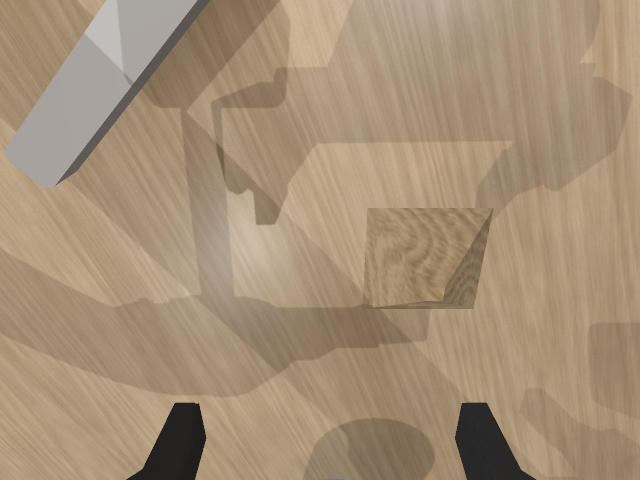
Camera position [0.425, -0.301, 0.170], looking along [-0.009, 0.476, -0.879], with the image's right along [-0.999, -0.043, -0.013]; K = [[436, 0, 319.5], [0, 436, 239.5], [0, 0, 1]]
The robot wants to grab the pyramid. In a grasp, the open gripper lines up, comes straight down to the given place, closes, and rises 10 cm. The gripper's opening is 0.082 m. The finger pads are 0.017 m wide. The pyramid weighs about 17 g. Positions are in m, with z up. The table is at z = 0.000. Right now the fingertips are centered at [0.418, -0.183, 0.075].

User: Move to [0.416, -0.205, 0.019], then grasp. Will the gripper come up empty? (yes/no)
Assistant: yes
